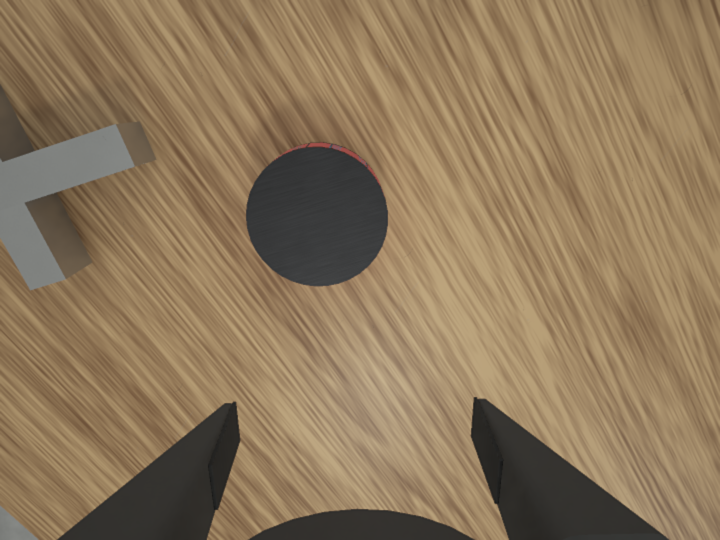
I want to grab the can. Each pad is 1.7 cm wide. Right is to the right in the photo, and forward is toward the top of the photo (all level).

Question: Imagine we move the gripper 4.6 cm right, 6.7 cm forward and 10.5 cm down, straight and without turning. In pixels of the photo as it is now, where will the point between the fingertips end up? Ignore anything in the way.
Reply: [442, 182]

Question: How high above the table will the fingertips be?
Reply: 7.0 cm

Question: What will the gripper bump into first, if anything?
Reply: Nothing

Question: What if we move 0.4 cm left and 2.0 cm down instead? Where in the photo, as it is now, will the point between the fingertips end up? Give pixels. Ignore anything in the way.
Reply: [344, 387]

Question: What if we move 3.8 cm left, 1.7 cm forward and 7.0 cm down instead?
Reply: [275, 298]

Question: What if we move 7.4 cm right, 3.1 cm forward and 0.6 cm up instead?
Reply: [582, 349]
